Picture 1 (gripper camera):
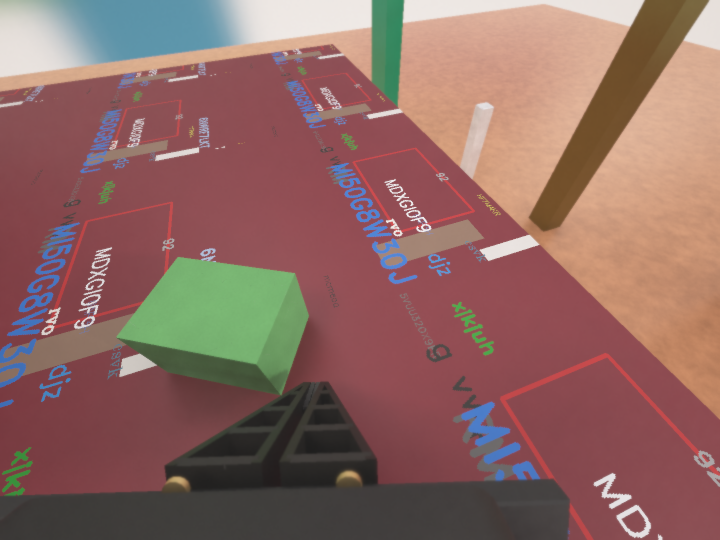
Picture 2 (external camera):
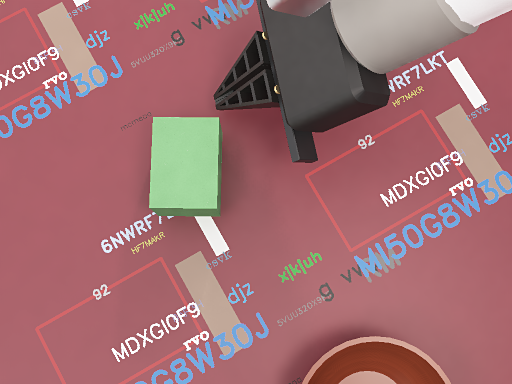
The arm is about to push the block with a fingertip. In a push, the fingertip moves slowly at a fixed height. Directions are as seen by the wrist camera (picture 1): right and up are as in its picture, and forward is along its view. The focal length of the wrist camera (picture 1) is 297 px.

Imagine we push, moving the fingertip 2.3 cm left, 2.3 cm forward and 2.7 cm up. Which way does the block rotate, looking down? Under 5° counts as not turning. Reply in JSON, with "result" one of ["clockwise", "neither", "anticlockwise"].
{"result": "anticlockwise"}

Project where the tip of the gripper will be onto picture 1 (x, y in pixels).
[276, 313]

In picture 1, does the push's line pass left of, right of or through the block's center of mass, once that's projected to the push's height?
Right of it

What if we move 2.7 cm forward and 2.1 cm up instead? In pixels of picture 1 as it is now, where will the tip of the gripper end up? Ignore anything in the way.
[324, 324]

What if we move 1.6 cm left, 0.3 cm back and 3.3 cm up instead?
[276, 308]
